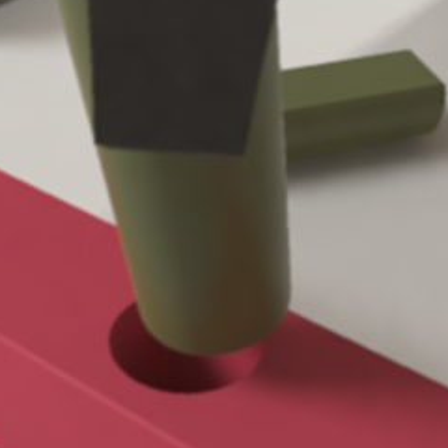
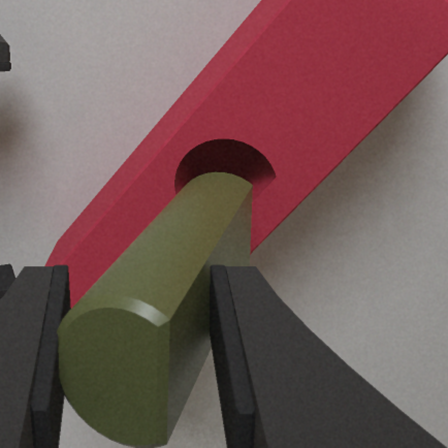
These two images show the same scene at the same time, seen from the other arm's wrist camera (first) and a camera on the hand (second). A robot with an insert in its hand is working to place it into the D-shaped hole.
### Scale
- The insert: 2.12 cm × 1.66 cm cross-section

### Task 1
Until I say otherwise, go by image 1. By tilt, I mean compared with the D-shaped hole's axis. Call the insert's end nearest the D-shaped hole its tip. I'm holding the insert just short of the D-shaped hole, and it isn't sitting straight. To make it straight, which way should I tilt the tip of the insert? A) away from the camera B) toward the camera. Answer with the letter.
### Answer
B
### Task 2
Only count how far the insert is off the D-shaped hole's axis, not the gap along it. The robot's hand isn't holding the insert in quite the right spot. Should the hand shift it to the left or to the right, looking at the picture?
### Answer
It should shift it to the left.
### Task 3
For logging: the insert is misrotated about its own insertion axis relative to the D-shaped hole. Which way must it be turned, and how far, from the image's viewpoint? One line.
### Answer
clockwise 38 degrees
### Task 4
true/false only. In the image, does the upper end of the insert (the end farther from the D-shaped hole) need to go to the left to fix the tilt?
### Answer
false
